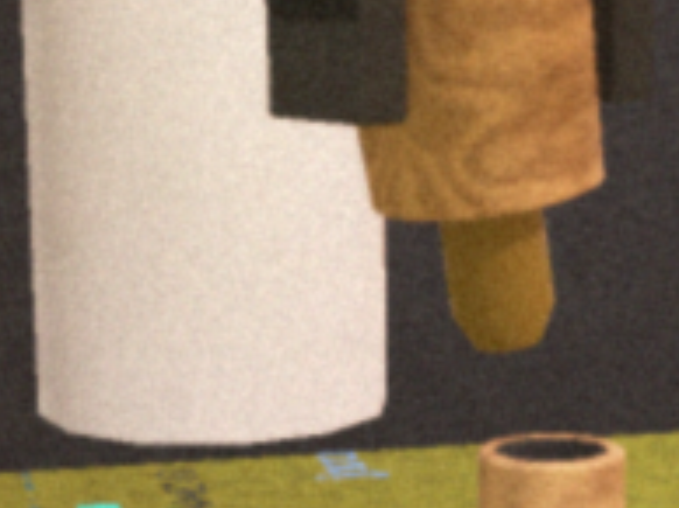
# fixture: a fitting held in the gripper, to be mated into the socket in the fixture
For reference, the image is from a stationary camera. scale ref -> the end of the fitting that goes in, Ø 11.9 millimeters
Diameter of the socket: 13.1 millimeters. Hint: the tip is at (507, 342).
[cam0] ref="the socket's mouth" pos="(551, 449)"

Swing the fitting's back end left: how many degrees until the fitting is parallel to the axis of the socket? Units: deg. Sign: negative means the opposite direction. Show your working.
Tip at (507, 342)
30 mm back along its center line: (473, 86)
If it were straight, that would be at (505, 81)
The difference has a component of 32.6 px left
At about 8.88 px/mm, that's 32.6 / 8.88 = 3.7 mm
Its back end leans asin(3.7 / 30) = 7° that way, so its tip points right
Answer: -7

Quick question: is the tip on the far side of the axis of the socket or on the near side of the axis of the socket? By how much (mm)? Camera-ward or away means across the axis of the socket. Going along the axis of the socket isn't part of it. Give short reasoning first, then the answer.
Tip at (507, 342), socket at (551, 449)
Gap along the axis ≈ 11.6 mm
Pushed straight in, it lands at (508, 439)
Its miss has a component of 9.9 px to the far side
Scale that way ≈ 1.91 px/mm
Offset = 9.9 / 1.91 = 5.2 mm
Answer: Far side, 5.2 mm
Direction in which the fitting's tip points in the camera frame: [0.14, 0.95, 0.28]
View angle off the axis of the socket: 77 deg
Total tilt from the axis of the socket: 9 deg
